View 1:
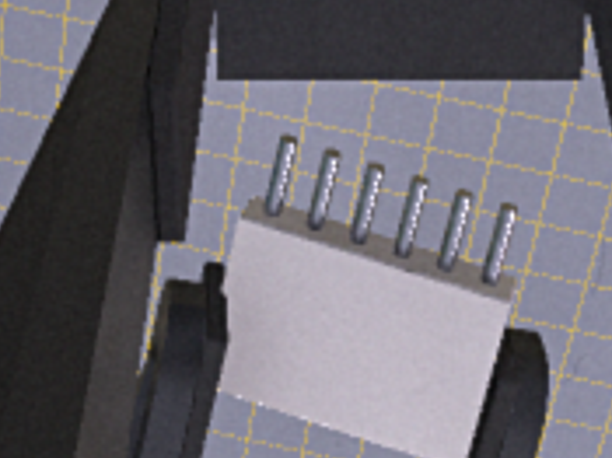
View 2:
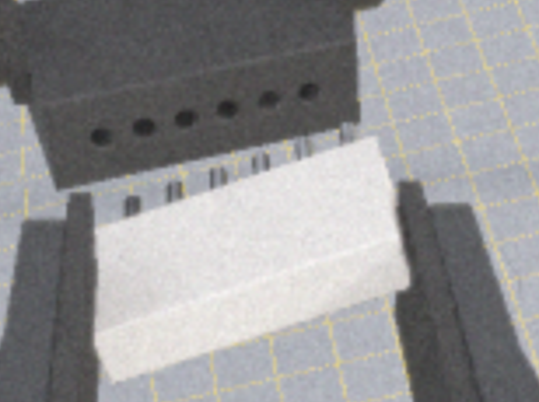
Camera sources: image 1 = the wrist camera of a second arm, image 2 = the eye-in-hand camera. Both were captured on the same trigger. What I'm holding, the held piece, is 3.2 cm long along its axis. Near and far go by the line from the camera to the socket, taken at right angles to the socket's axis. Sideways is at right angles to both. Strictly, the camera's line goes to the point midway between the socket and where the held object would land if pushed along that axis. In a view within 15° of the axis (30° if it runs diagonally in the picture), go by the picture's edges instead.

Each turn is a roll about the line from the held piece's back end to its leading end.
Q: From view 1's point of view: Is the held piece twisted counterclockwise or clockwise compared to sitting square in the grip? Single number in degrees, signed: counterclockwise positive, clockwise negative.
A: -18
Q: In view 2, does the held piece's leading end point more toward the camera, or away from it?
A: away
